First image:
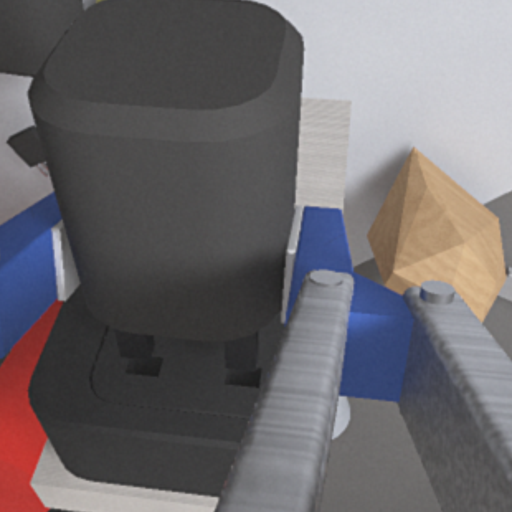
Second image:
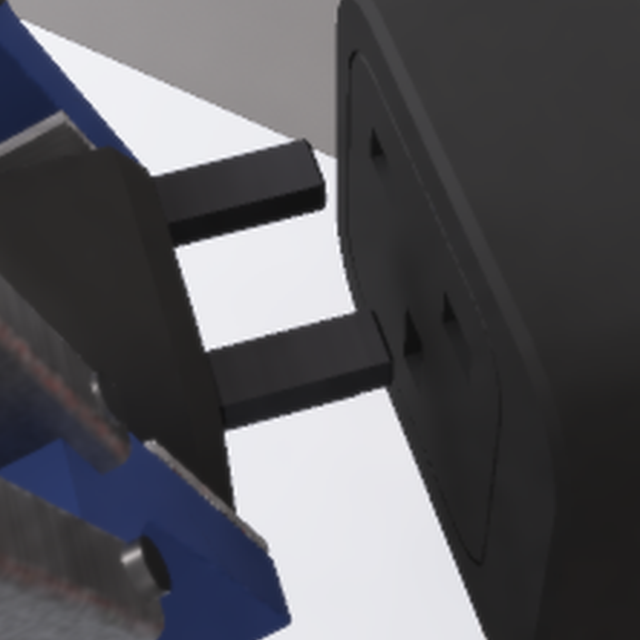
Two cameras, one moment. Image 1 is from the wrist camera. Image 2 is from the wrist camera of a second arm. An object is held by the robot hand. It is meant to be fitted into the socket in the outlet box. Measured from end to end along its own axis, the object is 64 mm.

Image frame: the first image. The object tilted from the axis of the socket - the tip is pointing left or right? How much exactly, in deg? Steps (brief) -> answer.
Tip at (198, 323)
50 mm back along its center line: (178, 124)
If it were straight, that would be at (170, 130)
The difference has a component of 8.9 px right
At about 6.26 px/mm, that's 8.9 / 6.26 = 1.4 mm
Its rear end leans asin(1.4 / 50) = 2° that way, so its tip points left
Answer: 2° left
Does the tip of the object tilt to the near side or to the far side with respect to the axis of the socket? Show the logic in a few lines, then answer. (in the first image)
If it were straight, the object would be seen about 38° from end-on
It's seen about 40° from end-on
Its rear end leans 40 - 38 = 2° to the far side, so its tip points to the near side
Answer: near side
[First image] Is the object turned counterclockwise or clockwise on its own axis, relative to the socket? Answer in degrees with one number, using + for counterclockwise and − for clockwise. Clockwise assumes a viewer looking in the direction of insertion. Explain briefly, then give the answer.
Across its tip, its midline runs from (135, 316) to (262, 329)
Matched to the socket, that would run from (135, 316) to (262, 330)
So it's rolled about 1° counterclockwise
Answer: 1
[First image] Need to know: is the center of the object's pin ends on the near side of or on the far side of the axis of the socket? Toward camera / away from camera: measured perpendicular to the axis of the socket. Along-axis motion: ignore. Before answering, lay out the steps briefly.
The first image: tip at (198, 323), socket at (202, 335)
The second image: tip at (353, 314), socket at (415, 307)
Let g be the gap along the axis, d the offset away from the first image's camera, and s the offset to the right in the first image
s ≈ -0.4 mm
In the first image it looks 2.8 mm out along the axis: 0.6 g + 0.8 d = 2.8
In the second image it looks 6.1 mm out along the axis: 0.98 g + 0.14 d + 0.17 s = 6.1
Solving: g = 6.5 mm, d = -1.4 mm
Answer: near side
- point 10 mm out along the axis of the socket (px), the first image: (198, 308)
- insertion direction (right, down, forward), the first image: [0.02, 0.65, 0.76]
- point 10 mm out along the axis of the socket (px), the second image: (320, 331)
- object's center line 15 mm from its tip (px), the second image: (208, 352)
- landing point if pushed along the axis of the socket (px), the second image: (415, 298)
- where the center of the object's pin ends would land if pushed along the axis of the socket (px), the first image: (200, 341)
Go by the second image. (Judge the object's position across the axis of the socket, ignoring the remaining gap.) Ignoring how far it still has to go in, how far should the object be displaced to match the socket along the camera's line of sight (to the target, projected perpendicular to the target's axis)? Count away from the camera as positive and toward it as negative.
+1.2 mm
